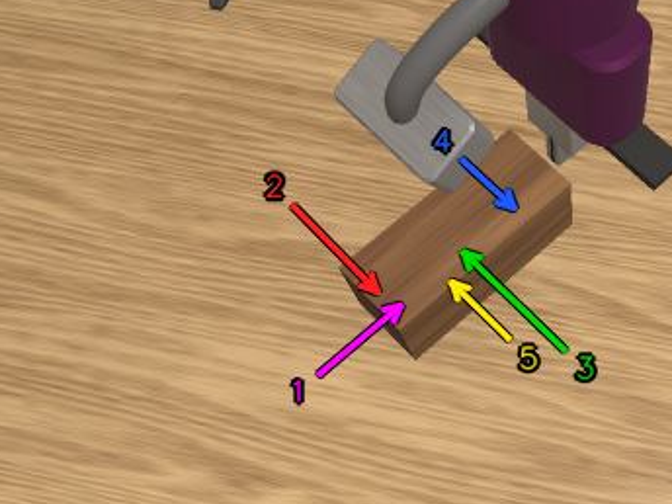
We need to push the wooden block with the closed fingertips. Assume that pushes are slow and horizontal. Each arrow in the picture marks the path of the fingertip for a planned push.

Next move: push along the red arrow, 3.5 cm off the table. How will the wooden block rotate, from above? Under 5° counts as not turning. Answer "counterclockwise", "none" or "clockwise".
counterclockwise
